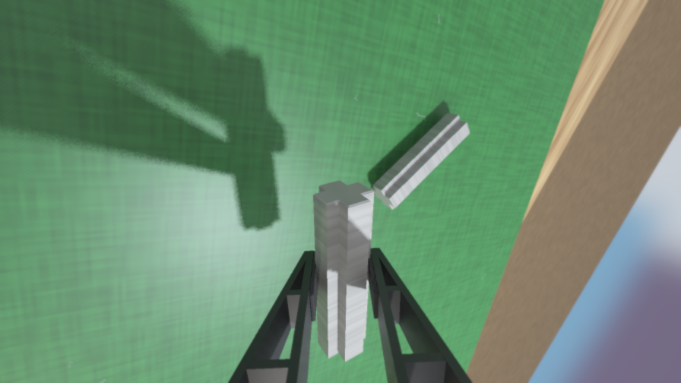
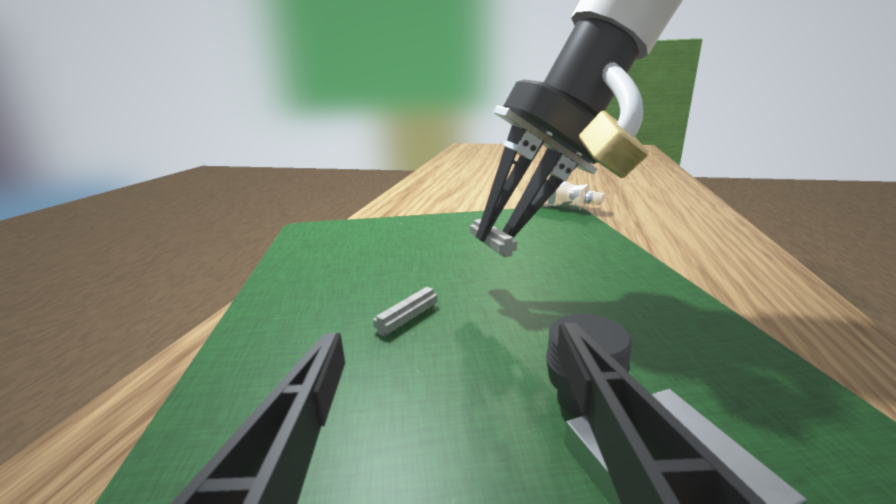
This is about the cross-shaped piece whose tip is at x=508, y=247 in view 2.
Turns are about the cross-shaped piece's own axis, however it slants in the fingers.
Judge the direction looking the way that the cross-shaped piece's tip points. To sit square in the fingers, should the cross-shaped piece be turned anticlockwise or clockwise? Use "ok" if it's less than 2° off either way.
anticlockwise
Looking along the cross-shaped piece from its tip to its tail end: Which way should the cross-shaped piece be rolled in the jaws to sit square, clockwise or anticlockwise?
clockwise
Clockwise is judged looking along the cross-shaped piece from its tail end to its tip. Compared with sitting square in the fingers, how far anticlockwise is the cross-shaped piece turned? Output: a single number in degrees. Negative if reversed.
-31
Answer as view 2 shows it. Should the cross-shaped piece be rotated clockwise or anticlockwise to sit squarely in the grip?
clockwise
